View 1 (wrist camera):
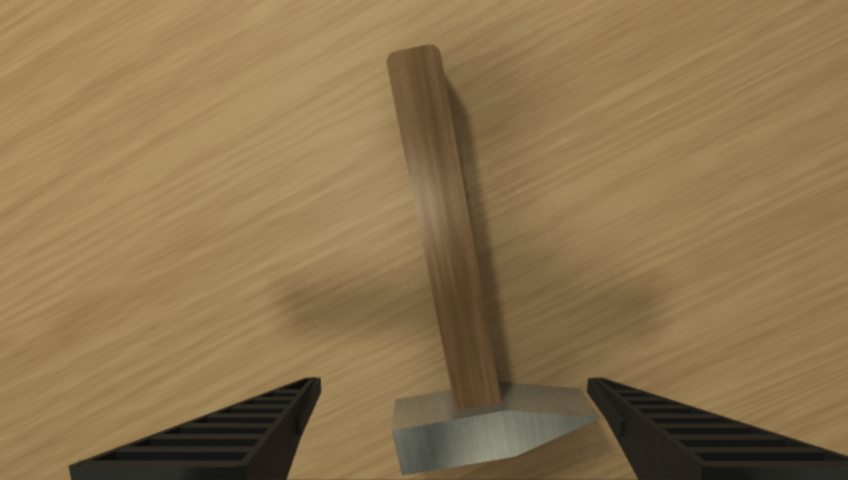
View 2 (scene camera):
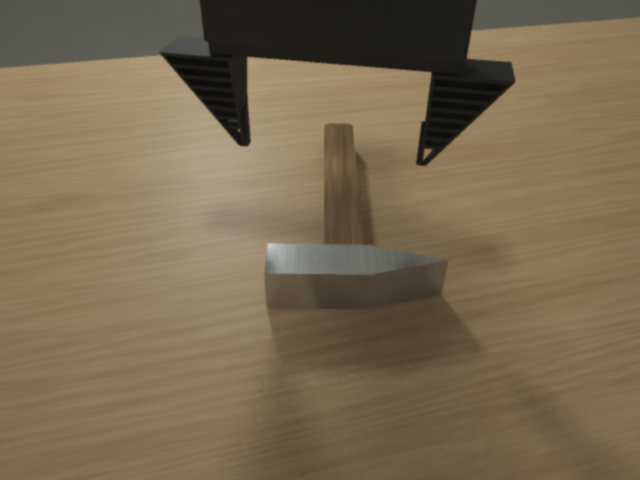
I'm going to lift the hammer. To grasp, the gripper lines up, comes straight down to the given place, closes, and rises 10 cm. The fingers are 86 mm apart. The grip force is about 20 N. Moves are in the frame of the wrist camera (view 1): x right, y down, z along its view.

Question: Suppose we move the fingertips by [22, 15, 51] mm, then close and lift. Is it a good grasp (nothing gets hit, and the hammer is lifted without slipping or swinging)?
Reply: Yes.

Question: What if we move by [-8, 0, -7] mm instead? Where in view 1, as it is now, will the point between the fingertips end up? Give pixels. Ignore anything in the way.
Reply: [429, 393]

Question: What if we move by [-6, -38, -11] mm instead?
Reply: [435, 269]

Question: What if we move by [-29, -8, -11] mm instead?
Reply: [358, 372]

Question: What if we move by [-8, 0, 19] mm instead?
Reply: [429, 365]

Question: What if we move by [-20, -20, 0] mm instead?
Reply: [393, 321]

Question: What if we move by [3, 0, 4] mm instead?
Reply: [463, 380]

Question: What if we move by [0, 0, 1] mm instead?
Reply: [453, 383]

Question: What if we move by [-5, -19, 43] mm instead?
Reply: [435, 304]
